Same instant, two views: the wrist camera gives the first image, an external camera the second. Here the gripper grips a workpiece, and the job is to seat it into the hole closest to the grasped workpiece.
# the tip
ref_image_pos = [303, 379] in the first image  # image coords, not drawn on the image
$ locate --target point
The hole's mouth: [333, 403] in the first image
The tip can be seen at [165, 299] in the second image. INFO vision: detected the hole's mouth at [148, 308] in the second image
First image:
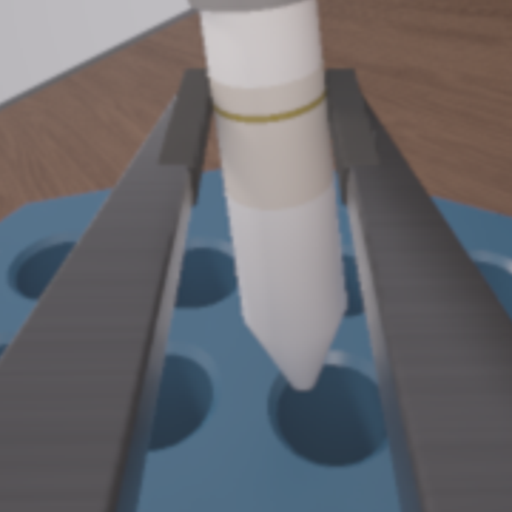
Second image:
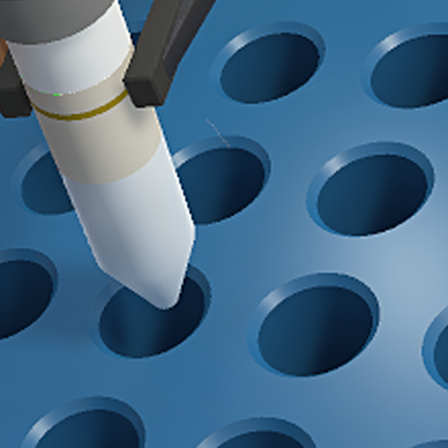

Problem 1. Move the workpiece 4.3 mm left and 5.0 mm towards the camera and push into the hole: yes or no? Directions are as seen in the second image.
No. That move goes the wrong way. Tilt the workpiece's tail end 3 degrees left and 4 degrees away from the camera, pivoting on its tip. Move the workpiece 4.3 mm left and 5.0 mm away from the camera. Then slide it straight in.
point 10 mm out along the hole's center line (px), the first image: [333, 366]
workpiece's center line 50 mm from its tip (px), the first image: [278, 174]
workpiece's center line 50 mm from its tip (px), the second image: [106, 140]
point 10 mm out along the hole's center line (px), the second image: [134, 278]
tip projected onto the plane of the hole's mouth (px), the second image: [173, 314]
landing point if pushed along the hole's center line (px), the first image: [303, 398]

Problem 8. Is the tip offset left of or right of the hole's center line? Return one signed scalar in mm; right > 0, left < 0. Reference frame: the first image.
-6.4

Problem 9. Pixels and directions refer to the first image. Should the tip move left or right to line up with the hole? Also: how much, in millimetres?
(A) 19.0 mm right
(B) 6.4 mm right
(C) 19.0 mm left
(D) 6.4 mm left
B
